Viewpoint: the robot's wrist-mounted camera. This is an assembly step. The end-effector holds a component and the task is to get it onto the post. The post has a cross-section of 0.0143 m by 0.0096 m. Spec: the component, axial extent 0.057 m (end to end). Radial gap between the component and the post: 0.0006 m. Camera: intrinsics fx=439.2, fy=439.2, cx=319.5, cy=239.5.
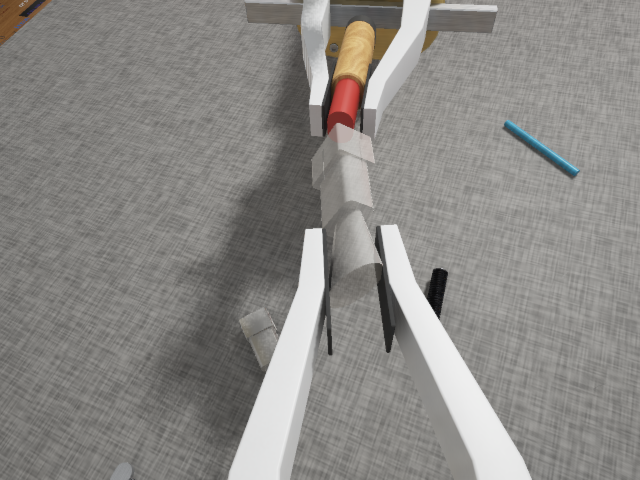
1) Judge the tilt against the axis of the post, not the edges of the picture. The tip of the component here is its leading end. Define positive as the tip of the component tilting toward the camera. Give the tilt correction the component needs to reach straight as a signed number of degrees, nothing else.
3
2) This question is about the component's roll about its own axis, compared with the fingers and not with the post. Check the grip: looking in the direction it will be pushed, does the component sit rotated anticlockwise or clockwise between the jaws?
It sits rotated clockwise between the jaws.
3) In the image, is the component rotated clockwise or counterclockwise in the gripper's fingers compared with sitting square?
clockwise
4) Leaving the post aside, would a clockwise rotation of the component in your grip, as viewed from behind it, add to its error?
Yes
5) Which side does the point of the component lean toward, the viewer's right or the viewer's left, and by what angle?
The viewer's left, 11°
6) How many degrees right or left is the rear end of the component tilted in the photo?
11° right.
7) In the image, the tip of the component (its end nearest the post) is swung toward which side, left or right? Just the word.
left
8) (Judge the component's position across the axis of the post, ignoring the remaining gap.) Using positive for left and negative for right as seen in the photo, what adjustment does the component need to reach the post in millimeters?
+1.7 mm
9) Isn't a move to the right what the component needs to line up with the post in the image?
No
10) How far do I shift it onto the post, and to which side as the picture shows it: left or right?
1.7 mm to the left
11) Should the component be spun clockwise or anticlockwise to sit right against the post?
anticlockwise
